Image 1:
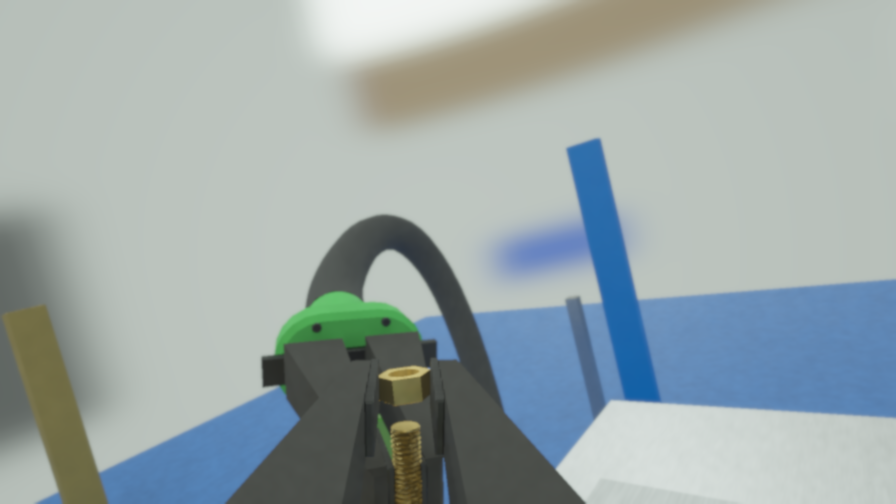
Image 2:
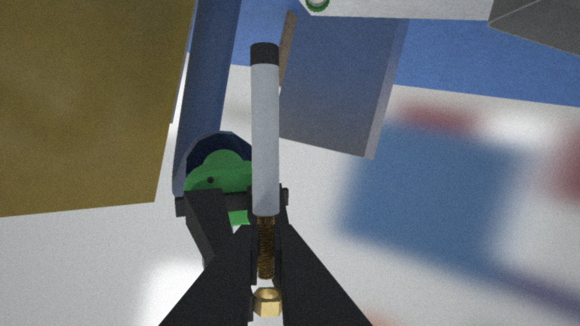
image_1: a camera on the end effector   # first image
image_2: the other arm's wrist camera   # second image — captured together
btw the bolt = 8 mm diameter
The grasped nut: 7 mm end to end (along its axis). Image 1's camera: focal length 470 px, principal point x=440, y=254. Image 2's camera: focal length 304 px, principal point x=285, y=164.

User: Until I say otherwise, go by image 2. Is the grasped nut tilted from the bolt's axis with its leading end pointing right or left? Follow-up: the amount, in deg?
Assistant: 4° right
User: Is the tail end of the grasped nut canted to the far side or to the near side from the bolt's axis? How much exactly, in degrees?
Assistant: 1° to the near side
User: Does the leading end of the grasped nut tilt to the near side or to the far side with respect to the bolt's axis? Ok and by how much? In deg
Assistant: 1° to the far side
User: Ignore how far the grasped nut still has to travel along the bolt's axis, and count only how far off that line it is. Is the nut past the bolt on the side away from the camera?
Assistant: No
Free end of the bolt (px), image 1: x=405, y=425
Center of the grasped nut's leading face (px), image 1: x=406, y=397
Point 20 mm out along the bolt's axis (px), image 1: x=403, y=351
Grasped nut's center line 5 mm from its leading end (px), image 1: x=404, y=379
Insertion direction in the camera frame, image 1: [0.03, 1.00, -0.02]
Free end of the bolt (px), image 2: x=266, y=276
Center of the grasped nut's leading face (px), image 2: x=268, y=293
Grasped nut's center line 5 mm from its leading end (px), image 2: x=267, y=304
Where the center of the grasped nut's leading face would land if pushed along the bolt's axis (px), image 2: x=268, y=278
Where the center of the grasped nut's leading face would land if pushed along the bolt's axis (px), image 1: x=406, y=423
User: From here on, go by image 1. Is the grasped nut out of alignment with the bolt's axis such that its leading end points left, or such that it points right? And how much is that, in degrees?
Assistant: 4° right
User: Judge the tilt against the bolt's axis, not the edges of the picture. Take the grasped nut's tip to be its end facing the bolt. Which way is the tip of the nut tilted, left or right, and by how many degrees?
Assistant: Right, 4 degrees
